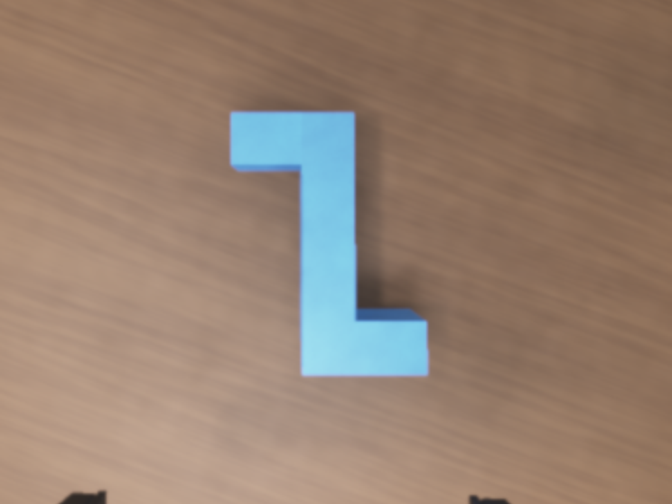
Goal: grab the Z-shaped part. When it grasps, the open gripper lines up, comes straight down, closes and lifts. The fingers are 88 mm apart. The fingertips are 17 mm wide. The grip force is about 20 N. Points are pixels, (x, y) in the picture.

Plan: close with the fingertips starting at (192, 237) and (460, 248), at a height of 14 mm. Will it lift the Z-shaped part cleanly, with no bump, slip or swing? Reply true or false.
true
